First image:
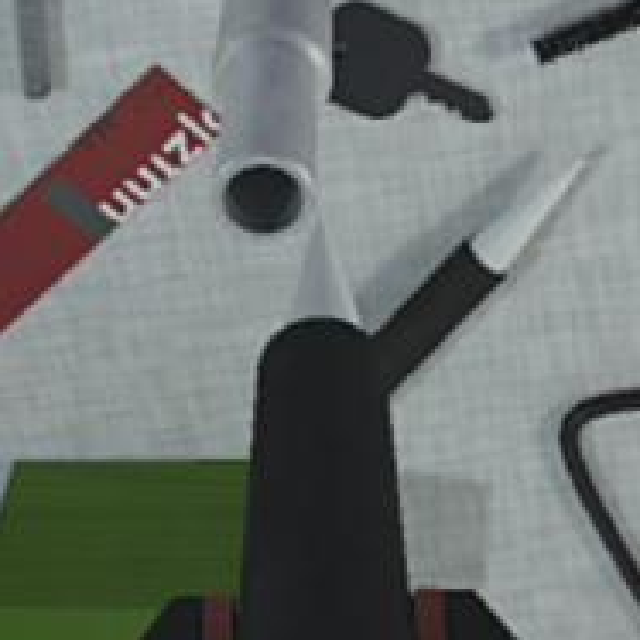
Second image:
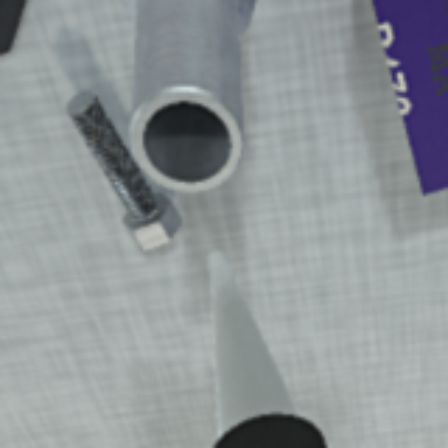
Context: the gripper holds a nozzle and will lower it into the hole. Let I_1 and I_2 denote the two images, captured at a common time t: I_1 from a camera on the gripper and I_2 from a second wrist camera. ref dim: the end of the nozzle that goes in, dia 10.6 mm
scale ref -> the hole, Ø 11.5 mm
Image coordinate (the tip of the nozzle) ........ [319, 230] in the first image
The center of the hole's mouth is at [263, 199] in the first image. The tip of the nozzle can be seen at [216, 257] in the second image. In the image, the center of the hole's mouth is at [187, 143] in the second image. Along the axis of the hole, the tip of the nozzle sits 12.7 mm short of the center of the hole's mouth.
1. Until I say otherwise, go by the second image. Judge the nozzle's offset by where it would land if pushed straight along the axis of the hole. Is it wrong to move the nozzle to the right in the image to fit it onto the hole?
Yes
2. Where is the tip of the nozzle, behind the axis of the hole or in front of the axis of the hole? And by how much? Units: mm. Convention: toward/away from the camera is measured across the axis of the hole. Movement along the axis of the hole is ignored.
7.8 mm behind
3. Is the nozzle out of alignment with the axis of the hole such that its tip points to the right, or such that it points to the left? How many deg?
9° left
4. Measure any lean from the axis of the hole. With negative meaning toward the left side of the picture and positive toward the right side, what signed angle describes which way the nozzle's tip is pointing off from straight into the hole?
-9°
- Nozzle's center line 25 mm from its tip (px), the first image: [320, 327]
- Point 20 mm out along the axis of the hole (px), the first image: [256, 286]
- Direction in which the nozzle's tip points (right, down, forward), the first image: [0.00, -0.26, 0.97]
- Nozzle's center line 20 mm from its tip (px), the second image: [244, 365]
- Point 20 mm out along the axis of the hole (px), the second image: [187, 242]
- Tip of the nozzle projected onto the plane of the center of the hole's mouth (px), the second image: [215, 197]
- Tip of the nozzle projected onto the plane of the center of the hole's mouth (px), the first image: [319, 178]
